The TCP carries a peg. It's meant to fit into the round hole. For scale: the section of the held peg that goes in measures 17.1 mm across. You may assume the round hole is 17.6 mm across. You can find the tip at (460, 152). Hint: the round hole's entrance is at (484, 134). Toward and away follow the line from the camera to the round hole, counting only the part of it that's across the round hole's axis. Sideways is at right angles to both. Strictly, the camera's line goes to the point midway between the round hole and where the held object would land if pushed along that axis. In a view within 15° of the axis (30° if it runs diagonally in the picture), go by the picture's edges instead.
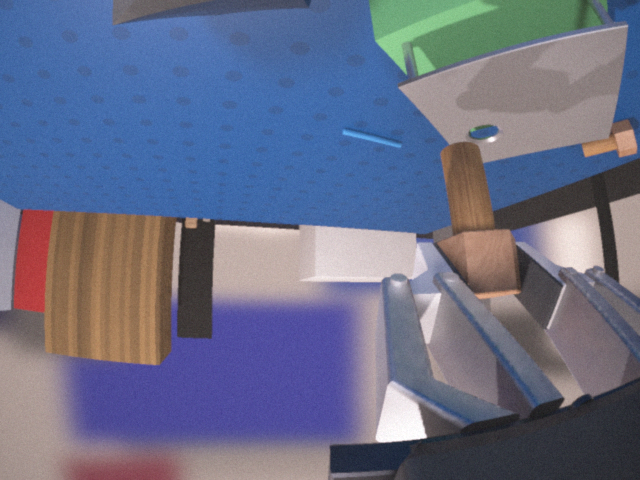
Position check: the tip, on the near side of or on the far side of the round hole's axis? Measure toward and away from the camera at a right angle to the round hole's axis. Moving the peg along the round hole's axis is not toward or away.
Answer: near side
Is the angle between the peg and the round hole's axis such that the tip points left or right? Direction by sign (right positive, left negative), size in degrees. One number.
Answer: -2
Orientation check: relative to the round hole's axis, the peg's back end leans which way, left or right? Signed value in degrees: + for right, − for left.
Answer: +2
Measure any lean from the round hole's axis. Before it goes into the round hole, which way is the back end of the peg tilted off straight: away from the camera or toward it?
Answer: The back end is tilted 3° toward the camera.
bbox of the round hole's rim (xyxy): [468, 126, 499, 141]
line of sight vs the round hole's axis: 63 degrees
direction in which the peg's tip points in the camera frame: [-0.01, -0.97, 0.25]
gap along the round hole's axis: 25.0 mm
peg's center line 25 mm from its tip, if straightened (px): (468, 209)
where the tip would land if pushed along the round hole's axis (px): (450, 102)
